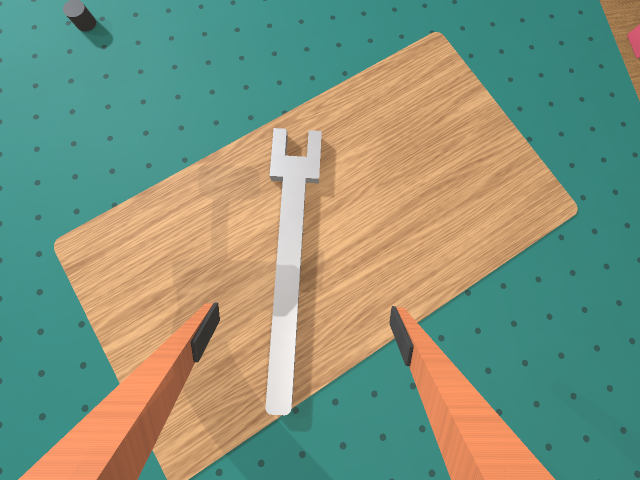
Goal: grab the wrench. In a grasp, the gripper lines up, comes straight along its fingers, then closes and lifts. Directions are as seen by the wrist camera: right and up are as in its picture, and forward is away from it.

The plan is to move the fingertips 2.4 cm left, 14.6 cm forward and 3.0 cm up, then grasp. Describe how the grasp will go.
It's held firmly, and lifts cleanly.

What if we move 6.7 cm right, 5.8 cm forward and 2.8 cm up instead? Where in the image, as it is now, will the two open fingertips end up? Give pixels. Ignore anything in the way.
[340, 252] and [462, 255]

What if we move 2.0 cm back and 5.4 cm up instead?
[205, 202] and [401, 207]
